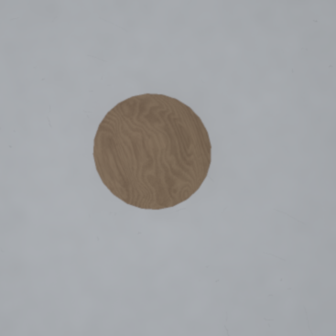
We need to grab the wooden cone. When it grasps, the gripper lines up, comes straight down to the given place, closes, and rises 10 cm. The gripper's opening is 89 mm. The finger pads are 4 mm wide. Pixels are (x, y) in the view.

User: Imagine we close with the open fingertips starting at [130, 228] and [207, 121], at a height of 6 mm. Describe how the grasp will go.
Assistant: It slips out of the fingers as they lift.
